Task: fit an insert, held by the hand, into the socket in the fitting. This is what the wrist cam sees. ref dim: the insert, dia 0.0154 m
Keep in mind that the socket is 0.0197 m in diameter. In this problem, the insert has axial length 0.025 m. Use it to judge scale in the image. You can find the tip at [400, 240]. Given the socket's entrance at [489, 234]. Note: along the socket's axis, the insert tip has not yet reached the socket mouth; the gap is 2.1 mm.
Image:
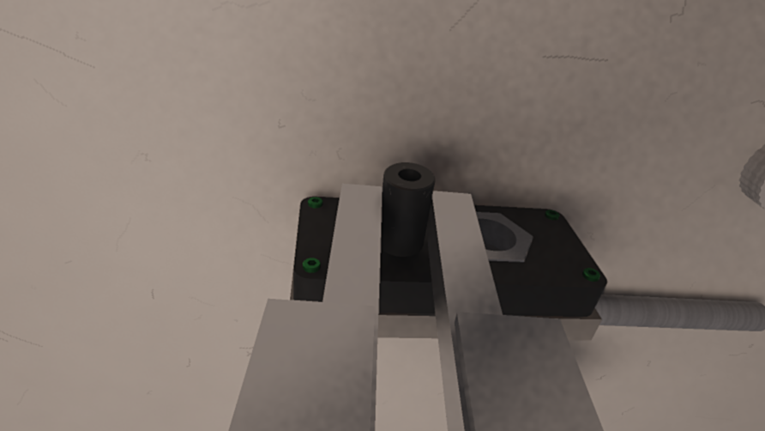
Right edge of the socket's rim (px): [516, 240]
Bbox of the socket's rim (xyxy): [461, 218, 516, 251]
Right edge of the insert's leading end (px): [423, 246]
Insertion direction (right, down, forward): [-0.12, 0.81, 0.57]
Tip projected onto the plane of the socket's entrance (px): [399, 246]
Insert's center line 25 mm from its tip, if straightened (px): [411, 173]

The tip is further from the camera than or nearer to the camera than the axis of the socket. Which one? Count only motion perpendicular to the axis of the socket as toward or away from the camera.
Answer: Nearer

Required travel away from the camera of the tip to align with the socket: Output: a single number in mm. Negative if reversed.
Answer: 19

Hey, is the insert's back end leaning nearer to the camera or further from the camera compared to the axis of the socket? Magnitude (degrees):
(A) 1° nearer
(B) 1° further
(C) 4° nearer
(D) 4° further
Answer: C

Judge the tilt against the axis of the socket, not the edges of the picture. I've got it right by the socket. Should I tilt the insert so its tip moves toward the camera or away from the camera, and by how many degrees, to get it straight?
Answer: Tip toward the camera, 4°
